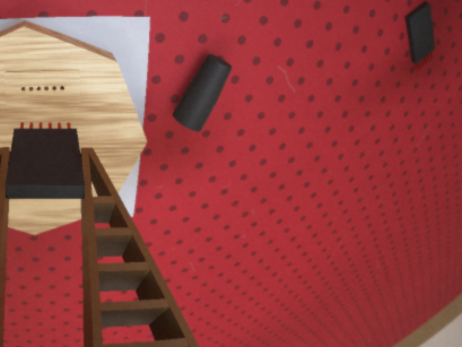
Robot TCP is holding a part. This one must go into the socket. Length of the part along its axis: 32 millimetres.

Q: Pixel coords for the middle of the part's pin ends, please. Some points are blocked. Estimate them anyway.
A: (45, 123)

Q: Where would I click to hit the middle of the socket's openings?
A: (42, 88)

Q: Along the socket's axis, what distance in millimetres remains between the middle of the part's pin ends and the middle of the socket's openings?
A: 24 mm

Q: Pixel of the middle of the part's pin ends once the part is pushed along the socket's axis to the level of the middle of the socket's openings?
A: (45, 91)

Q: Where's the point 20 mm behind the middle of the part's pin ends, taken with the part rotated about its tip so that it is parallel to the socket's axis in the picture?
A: (45, 161)

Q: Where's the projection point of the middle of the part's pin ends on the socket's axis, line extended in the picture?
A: (42, 120)

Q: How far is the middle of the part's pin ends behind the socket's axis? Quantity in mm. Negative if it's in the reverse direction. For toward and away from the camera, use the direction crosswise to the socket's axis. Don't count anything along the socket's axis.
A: 1

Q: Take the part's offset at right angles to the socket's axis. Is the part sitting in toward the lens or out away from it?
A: out

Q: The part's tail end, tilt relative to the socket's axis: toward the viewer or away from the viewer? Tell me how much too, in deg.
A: 0 degrees
